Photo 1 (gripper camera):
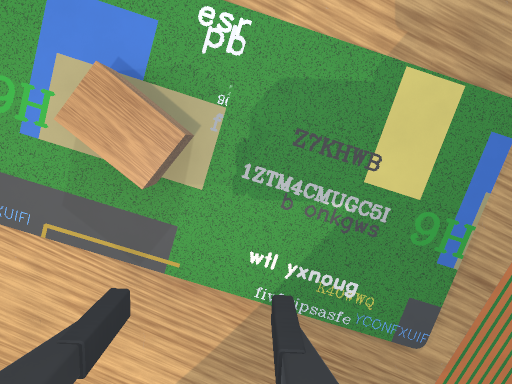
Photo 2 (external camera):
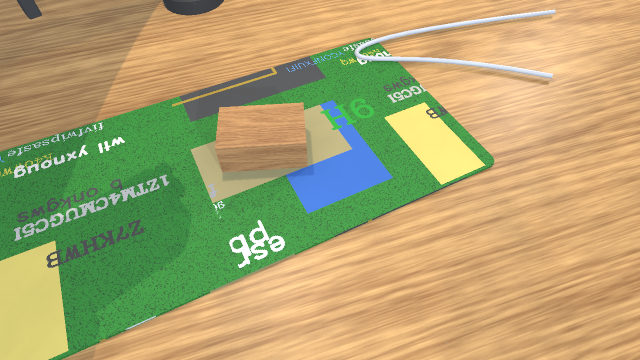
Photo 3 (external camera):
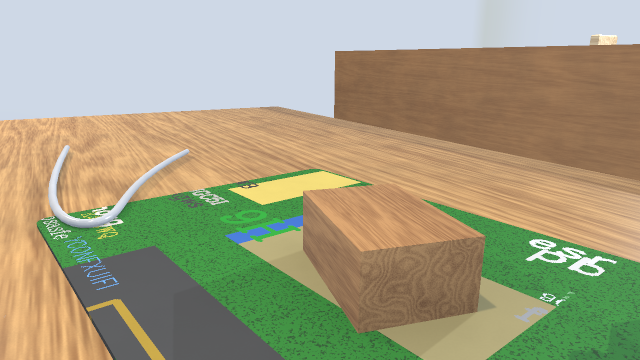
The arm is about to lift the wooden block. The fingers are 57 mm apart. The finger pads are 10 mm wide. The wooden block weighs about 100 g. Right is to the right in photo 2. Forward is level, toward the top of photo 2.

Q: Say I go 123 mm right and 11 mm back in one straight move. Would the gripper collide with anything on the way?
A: No
